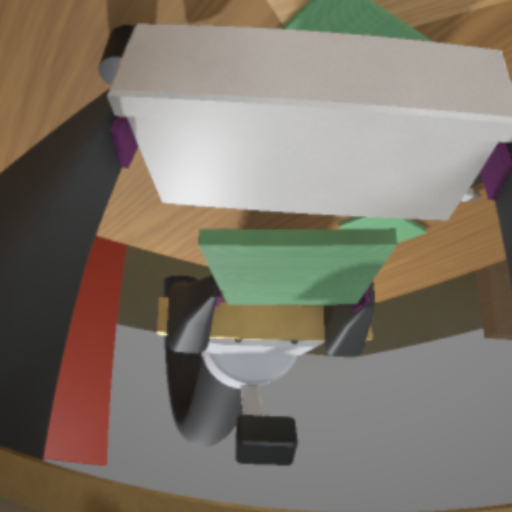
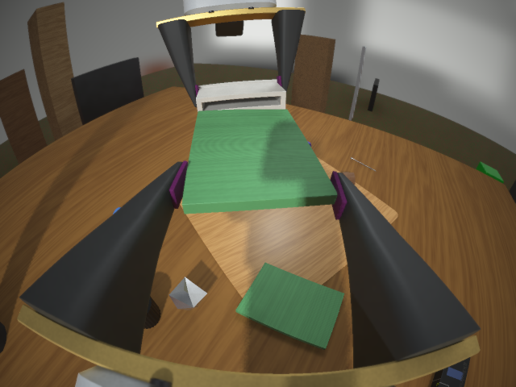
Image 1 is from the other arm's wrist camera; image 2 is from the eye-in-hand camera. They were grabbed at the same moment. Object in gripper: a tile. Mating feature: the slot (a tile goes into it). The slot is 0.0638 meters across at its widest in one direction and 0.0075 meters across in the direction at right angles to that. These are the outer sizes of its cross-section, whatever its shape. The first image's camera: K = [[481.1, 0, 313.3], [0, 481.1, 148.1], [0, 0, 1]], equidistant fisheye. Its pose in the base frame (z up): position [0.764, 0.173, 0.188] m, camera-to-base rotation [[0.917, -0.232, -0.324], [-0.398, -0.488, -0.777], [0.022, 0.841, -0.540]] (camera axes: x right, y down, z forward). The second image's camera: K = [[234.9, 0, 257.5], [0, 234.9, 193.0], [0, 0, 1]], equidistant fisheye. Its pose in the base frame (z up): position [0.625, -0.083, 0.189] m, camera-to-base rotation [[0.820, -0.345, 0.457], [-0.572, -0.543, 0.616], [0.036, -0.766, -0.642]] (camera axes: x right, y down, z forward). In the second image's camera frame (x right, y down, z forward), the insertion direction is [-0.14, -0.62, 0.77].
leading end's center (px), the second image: (243, 112)
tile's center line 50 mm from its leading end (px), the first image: (294, 279)
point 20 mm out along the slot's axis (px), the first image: (303, 219)
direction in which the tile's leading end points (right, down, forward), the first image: [0.06, -0.50, -0.86]
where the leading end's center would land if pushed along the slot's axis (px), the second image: (240, 101)
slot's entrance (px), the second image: (241, 103)
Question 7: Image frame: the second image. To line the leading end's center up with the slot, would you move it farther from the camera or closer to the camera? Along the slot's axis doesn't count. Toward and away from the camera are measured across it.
farther
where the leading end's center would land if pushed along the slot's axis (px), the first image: (302, 191)
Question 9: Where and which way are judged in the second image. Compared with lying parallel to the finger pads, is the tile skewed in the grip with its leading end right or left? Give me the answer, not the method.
left
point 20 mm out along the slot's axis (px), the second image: (244, 110)
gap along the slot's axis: 29 mm
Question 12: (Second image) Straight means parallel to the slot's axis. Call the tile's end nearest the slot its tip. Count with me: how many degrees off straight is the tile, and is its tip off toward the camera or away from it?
4 degrees, toward the camera.
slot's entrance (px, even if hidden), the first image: (307, 185)
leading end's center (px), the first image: (298, 237)
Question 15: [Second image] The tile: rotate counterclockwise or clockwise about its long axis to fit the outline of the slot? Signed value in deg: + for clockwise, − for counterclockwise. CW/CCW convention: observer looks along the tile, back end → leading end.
-4
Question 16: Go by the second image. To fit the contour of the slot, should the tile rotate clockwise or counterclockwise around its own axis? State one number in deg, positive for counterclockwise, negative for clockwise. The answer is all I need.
+4
